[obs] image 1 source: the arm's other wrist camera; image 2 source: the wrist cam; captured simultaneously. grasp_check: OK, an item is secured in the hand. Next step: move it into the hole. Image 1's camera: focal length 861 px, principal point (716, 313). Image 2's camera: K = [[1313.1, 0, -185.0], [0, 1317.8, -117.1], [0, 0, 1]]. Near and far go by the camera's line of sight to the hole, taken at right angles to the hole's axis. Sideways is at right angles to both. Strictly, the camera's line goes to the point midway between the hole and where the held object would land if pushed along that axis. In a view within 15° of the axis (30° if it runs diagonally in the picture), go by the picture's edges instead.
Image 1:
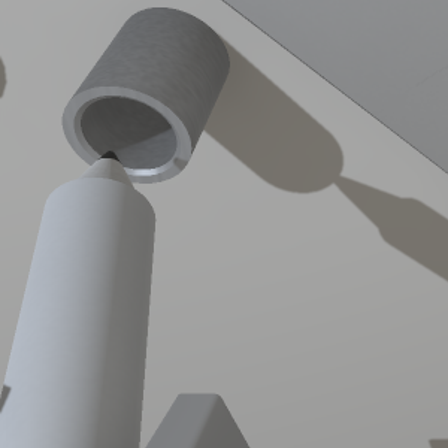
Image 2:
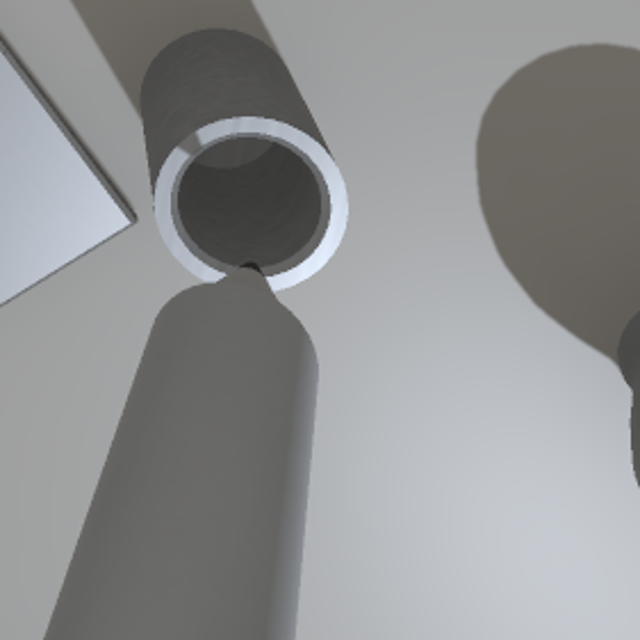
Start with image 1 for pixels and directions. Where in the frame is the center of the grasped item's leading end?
(110, 154)
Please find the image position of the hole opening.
(128, 136)
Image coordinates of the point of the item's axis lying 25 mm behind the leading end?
(96, 252)
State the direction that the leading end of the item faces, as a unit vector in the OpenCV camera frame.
[-0.40, -0.63, 0.67]
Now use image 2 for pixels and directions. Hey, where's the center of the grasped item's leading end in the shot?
(251, 268)
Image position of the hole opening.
(249, 205)
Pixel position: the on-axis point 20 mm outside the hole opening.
(281, 309)
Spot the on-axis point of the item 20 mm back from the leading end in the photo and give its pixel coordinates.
(227, 381)
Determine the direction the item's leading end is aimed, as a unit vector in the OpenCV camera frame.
[0.39, -0.15, 0.91]
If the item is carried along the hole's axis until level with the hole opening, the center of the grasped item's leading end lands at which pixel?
(239, 225)
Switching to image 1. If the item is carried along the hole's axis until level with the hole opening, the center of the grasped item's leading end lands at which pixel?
(128, 125)
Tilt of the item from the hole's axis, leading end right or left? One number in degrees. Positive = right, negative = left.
-9
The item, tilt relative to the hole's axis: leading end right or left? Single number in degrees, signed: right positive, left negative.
-9
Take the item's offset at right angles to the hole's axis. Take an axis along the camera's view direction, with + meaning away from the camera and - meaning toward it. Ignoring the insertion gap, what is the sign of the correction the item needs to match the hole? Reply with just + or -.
+
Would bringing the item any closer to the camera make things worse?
Yes
